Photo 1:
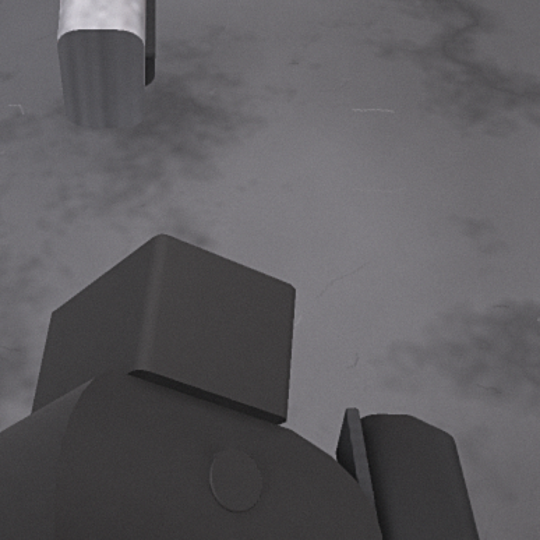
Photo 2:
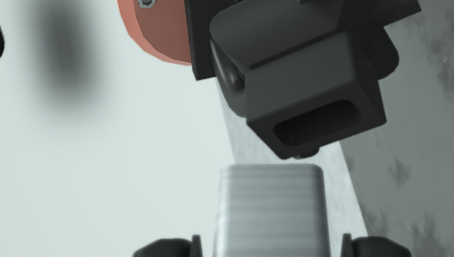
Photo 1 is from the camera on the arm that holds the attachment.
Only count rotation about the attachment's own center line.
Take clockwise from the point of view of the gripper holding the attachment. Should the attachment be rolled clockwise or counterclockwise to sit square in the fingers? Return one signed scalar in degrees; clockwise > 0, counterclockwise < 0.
-29
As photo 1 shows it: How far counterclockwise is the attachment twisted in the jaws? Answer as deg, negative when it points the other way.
-29
